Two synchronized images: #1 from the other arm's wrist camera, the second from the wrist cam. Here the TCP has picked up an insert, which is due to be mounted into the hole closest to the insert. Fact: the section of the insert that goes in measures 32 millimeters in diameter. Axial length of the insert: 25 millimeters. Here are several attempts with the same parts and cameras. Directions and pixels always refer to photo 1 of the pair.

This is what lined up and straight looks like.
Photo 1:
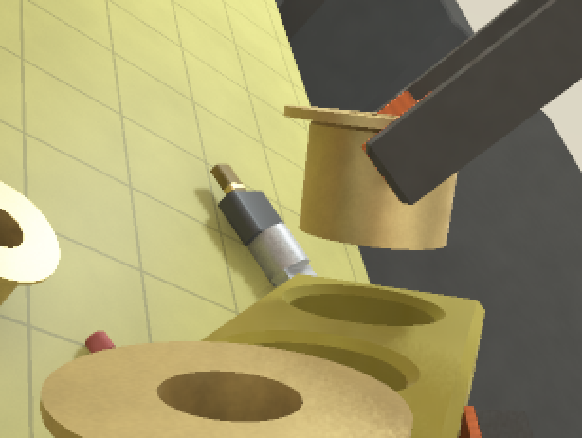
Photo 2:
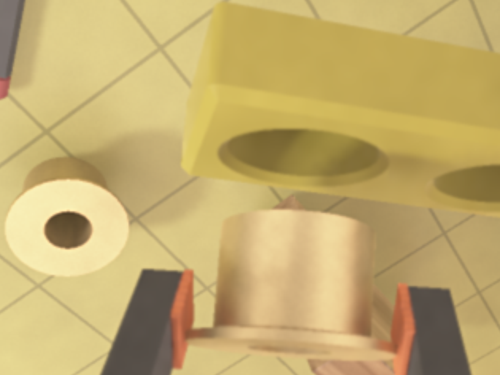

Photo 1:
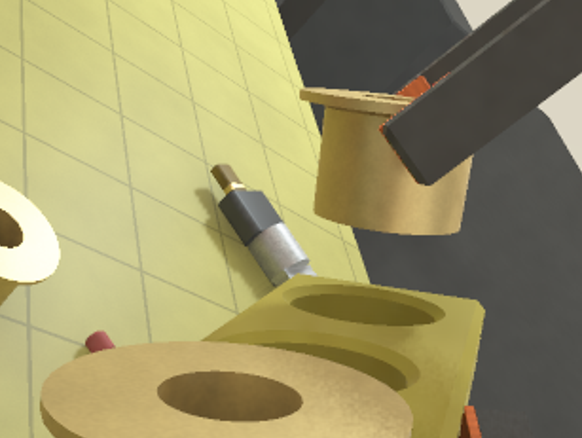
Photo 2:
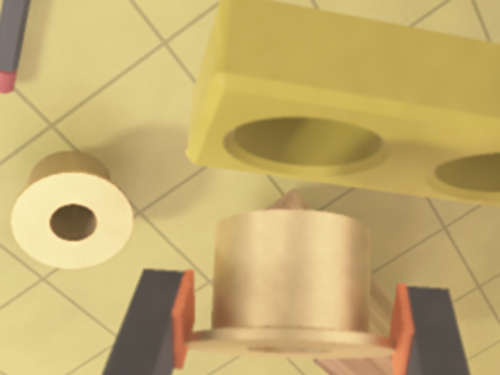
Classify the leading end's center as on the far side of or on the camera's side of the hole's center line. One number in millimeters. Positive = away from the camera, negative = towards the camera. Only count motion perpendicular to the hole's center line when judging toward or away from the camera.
2
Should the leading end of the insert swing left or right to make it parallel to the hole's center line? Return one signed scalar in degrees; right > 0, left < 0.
1
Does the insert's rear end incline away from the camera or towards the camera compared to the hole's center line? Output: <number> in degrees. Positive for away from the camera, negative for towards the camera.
-2
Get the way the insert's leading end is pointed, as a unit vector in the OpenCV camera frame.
[-0.10, 0.93, 0.35]
